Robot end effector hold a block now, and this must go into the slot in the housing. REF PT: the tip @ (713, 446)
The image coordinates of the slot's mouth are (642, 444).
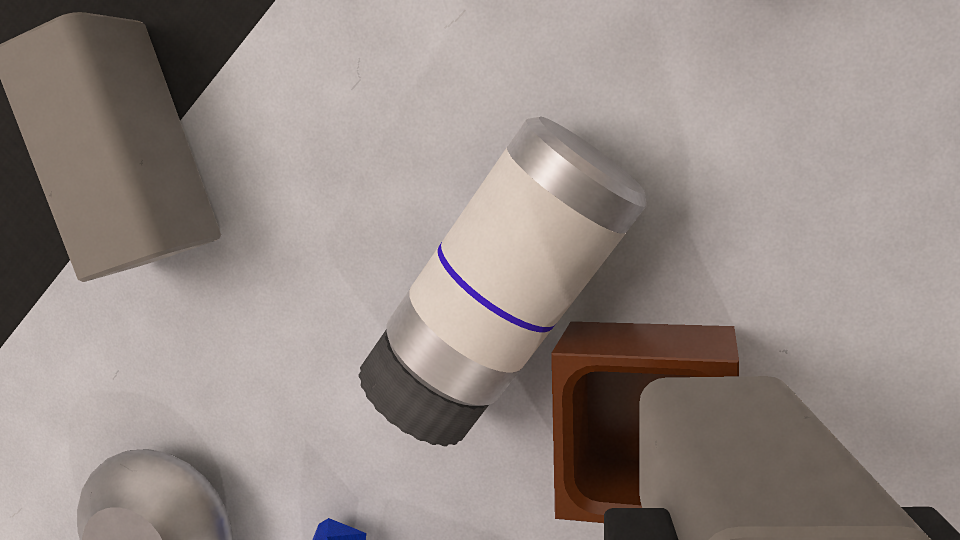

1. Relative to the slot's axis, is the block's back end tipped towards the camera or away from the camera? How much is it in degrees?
Towards, 0.9°

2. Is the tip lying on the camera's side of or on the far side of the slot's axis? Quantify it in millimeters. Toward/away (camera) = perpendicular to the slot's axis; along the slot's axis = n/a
Camera's side, 6.3 mm

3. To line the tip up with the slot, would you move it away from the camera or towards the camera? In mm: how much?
Away, 6.3 mm

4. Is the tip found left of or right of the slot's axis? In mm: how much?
Right, 14.1 mm

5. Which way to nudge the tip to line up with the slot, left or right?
Left

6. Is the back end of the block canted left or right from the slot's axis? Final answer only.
Right

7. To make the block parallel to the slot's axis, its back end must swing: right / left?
Left
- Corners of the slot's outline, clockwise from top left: (570, 372), (717, 379), (714, 516), (572, 503)
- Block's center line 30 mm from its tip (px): (753, 521)
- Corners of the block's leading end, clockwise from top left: (643, 381), (786, 379), (782, 510), (643, 510)
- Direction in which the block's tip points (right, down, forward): [0.06, -0.19, 0.98]

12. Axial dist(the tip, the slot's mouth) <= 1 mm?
No
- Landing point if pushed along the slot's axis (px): (713, 424)
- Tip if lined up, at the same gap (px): (638, 466)
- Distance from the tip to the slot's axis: 15.4 mm
